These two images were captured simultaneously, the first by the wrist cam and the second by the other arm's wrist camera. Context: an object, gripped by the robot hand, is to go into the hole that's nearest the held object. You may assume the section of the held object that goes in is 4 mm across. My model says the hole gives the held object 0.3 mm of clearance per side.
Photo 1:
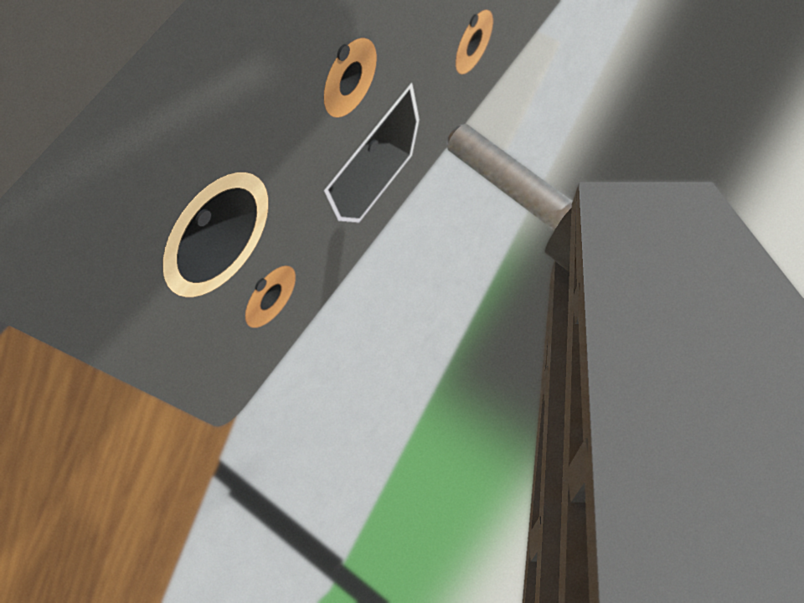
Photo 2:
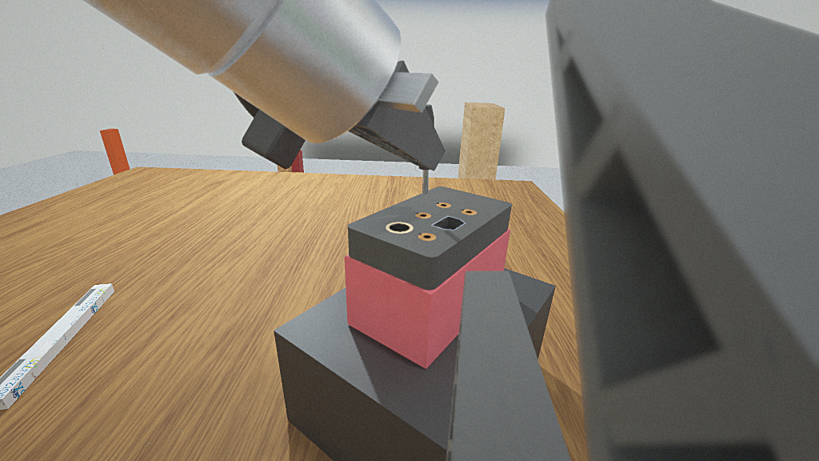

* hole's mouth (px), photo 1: [350, 78]
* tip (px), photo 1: [454, 135]
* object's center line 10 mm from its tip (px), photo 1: [517, 181]
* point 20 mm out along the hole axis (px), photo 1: [479, 148]
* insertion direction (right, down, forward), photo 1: [-0.80, -0.52, 0.31]
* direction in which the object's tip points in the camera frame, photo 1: [-0.72, -0.62, 0.30]
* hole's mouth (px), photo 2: [423, 215]
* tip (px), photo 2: [425, 193]
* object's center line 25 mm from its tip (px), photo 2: [425, 156]
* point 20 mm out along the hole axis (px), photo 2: [424, 187]
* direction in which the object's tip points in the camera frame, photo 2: [0.01, 0.85, 0.52]
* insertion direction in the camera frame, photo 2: [-0.03, 0.91, 0.41]
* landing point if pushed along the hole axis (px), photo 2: [424, 215]
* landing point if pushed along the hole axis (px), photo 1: [352, 79]

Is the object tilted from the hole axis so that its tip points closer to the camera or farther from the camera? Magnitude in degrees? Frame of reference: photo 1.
1° farther

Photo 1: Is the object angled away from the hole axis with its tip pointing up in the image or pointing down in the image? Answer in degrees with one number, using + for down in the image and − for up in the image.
-7

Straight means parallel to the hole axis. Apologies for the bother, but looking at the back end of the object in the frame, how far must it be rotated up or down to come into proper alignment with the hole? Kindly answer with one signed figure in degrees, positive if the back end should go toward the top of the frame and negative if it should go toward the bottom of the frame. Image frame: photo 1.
+7°

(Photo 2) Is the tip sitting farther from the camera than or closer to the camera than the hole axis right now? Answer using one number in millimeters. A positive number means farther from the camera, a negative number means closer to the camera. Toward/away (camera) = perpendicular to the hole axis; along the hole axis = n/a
0

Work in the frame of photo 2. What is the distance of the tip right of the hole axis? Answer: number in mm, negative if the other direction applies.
1
